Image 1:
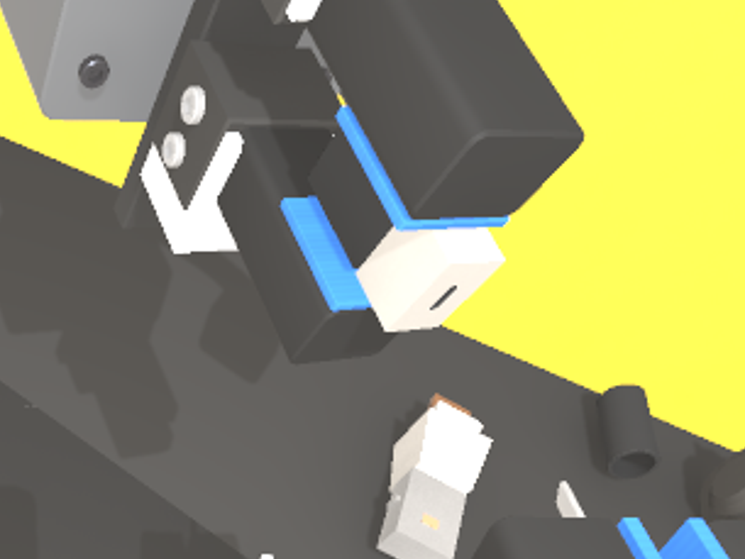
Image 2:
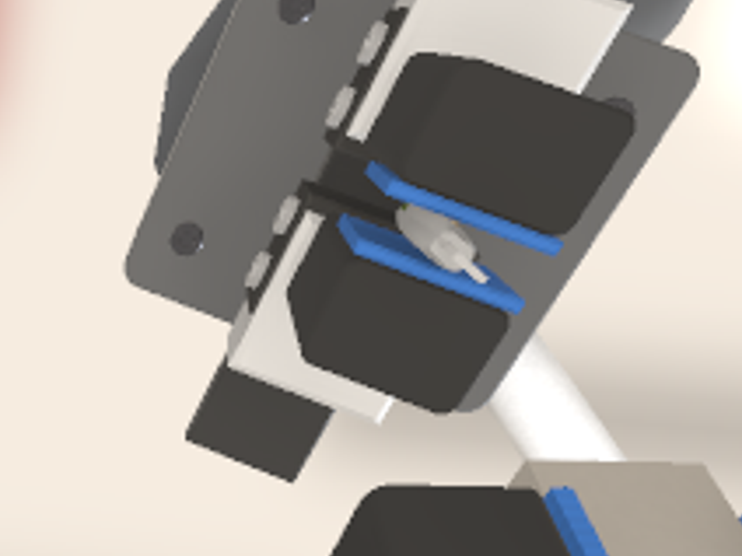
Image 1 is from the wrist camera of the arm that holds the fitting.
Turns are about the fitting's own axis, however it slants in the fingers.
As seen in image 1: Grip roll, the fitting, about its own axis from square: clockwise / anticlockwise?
Anticlockwise
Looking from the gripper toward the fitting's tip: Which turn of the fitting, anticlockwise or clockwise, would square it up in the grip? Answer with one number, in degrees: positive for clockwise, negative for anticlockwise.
+19
